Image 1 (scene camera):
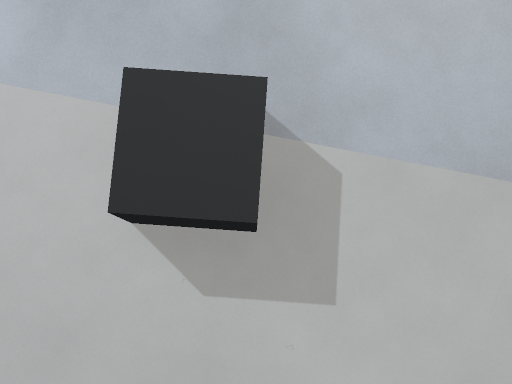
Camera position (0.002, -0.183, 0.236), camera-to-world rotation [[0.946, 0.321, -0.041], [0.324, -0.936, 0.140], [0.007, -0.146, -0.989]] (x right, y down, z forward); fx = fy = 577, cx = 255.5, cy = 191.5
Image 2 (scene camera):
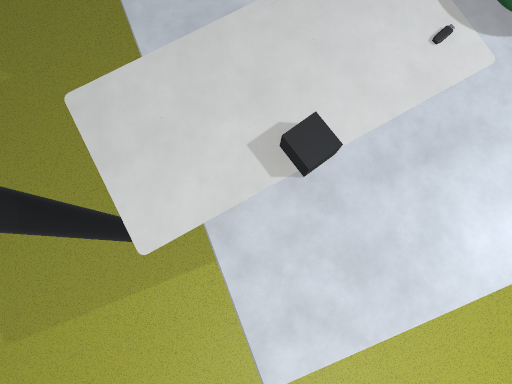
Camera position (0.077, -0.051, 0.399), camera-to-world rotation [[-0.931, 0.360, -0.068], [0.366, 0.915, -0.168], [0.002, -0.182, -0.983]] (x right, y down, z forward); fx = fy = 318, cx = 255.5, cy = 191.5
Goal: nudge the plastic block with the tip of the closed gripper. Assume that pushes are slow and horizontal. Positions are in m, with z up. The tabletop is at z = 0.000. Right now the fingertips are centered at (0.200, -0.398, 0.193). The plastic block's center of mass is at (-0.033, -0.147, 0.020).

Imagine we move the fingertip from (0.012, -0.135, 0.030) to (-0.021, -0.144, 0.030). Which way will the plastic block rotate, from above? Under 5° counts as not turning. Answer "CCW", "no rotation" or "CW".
no rotation
